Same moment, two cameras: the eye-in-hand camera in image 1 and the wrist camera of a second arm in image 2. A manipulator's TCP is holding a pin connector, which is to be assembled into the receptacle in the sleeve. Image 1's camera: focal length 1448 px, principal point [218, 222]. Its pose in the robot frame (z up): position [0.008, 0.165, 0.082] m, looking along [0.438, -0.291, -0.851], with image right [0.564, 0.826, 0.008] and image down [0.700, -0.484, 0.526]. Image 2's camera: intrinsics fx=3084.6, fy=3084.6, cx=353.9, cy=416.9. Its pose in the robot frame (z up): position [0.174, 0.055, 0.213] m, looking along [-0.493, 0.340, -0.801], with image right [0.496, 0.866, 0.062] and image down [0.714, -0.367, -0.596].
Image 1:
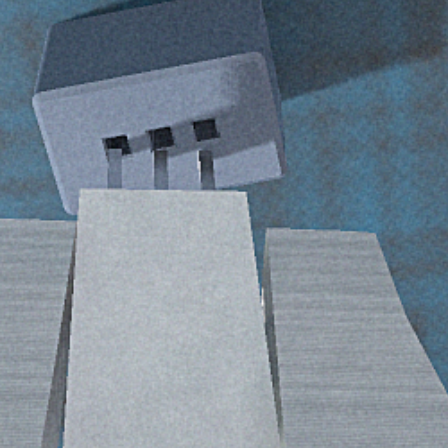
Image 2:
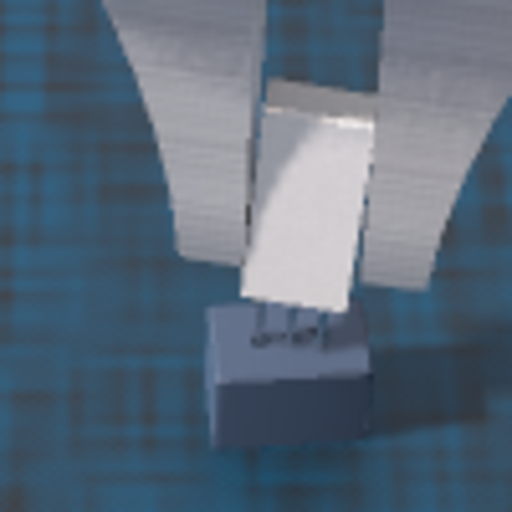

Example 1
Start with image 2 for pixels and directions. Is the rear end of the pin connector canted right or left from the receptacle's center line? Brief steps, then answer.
Tip at [288, 343]
20 mm back along its center line: [311, 183]
If it were straight, that would be at [300, 185]
The difference has a component of 11.0 px right
At about 12.78 px/mm, that's 11.0 / 12.78 = 0.9 mm
Its rear end leans asin(0.9 / 20) = 3° that way, so its tip points left
=> right
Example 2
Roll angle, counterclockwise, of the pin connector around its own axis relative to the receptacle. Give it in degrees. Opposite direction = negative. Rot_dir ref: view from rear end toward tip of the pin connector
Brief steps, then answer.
Across its tip, its midline runs from [253, 337] to [323, 348]
Matched to the receptacle, that would run from [253, 344] to [323, 342]
So it's rolled about 14° clockwise
=> -14
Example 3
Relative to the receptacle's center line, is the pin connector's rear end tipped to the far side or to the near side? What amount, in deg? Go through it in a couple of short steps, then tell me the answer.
If it were straight, the pin connector would be seen about 38° from end-on
It's seen about 39° from end-on
Its rear end leans 39 - 38 = 1° to the far side, so its tip points to the near side
=> far side, 1°
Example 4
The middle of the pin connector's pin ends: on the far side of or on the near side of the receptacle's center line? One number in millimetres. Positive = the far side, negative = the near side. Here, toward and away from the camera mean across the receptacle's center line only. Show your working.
Image 2: tip at [288, 343], receptacle at [290, 337]
Image 1: tip at [160, 155], receptacle at [161, 139]
Let g be the gap along the axis, d the offset away from image 2's camera, and s the offset to the right in image 2
s ≈ -0.1 mm
In image 2 it looks -0.5 mm out along the axis: 0.62 g + 0.79 d = -0.5
In image 1 it looks 0.9 mm out along the axis: 0.48 g - 0.87 d - 0.09 s = 0.9
Solving: g = 0.3 mm, d = -0.9 mm
=> -0.9
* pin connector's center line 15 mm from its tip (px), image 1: [165, 302]
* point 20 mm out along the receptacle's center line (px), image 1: [150, 352]
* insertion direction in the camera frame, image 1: [-0.01, -0.53, 0.85]
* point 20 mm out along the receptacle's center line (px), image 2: [302, 179]
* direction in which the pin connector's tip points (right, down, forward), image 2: [-0.11, 0.61, 0.79]
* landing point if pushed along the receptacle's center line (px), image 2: [288, 345]
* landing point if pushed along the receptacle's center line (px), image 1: [160, 153]
